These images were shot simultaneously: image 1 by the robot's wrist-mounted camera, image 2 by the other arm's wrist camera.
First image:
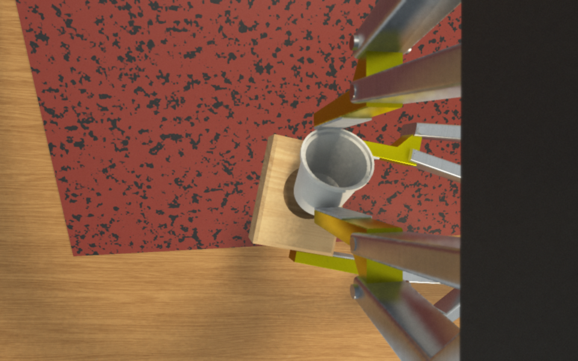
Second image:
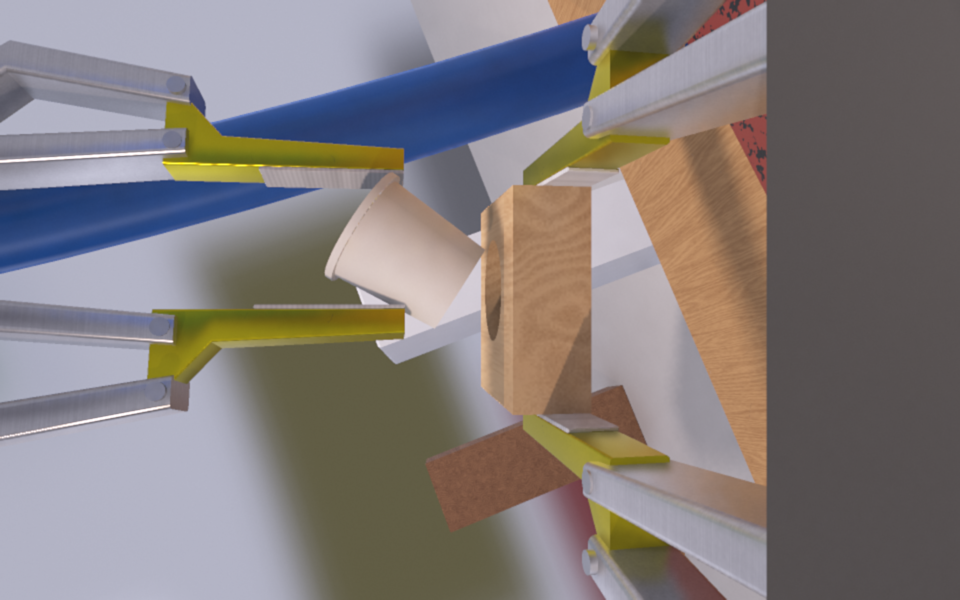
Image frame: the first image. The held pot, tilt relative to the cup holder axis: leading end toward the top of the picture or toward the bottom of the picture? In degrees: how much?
33° down
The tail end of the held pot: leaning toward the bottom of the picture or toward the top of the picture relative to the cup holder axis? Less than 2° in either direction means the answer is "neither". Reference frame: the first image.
up
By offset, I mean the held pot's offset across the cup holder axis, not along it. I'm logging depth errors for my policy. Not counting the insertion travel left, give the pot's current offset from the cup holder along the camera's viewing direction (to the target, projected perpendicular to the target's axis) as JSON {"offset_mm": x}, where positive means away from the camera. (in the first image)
{"offset_mm": 2.1}
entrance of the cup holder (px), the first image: (309, 192)
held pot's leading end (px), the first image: (318, 193)
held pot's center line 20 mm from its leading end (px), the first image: (330, 171)
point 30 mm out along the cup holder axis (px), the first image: (327, 196)
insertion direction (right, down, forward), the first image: [-0.20, -0.03, 0.98]
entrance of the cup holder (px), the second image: (492, 290)
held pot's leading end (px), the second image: (459, 289)
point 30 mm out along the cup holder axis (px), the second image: (380, 290)
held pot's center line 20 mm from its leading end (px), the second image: (396, 248)
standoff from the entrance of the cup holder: 9.1 mm
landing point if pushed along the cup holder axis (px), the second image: (493, 289)
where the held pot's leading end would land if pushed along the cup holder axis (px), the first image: (313, 192)
